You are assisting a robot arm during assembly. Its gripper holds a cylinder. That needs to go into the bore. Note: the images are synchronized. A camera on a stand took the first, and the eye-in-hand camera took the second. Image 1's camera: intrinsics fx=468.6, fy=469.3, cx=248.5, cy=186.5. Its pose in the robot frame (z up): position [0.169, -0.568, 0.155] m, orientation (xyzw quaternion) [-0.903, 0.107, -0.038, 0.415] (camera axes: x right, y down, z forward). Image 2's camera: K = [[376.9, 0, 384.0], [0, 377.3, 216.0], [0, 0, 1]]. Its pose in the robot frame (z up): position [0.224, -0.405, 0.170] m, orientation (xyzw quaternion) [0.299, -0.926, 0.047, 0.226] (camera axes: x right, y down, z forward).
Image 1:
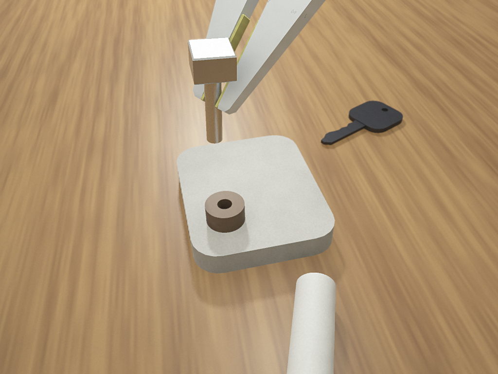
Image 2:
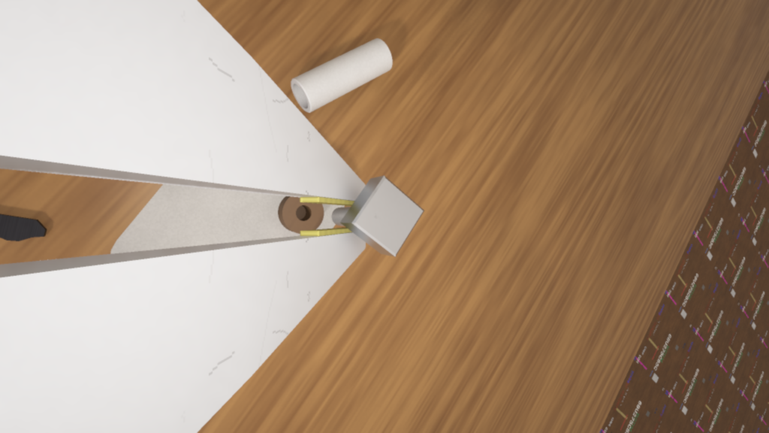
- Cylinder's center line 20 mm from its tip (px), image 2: x=364, y=216
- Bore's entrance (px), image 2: x=303, y=213
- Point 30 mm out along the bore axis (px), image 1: x=220, y=146
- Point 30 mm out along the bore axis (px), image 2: x=326, y=216

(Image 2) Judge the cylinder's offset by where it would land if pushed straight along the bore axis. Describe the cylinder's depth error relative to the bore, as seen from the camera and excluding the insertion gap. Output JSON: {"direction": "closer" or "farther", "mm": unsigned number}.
{"direction": "farther", "mm": 3}

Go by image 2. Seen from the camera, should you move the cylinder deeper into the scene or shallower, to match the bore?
Shallower

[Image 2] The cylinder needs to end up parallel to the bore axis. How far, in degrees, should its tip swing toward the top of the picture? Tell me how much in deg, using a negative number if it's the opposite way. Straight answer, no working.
3
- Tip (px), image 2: x=340, y=216
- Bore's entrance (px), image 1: x=224, y=204
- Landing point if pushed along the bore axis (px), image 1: x=220, y=207
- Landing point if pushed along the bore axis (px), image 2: x=310, y=212
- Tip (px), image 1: x=214, y=138

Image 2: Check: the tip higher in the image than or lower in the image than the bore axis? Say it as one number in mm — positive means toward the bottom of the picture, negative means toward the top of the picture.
-1

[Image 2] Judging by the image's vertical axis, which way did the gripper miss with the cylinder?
Up
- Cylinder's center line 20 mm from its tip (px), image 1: x=213, y=91
